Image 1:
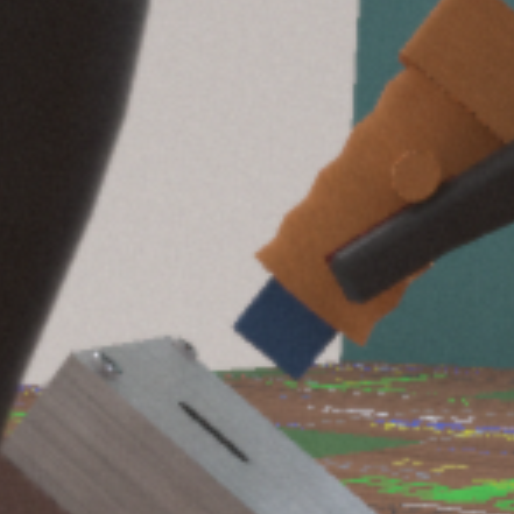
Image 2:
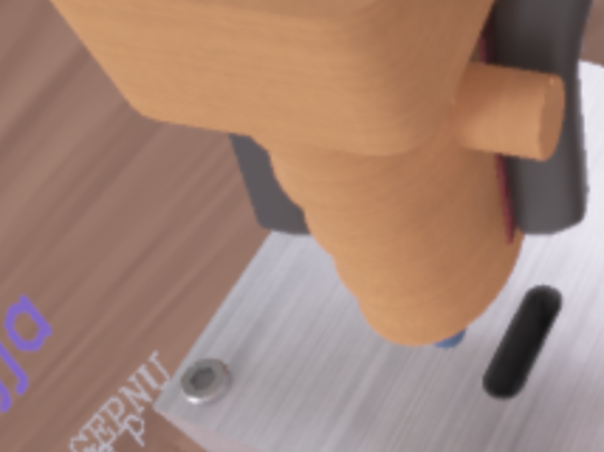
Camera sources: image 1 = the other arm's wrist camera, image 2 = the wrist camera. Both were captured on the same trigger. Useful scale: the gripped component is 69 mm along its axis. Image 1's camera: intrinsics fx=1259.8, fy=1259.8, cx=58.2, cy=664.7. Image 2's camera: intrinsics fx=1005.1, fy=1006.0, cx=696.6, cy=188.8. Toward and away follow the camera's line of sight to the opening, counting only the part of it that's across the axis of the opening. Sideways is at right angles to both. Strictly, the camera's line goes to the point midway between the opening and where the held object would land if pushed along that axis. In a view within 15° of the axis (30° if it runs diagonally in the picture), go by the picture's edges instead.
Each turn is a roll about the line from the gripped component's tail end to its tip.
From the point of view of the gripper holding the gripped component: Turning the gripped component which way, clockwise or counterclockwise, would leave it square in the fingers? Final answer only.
Counterclockwise
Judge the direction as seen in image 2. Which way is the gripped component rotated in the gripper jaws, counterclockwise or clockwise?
Clockwise
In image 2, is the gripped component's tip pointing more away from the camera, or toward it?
Away
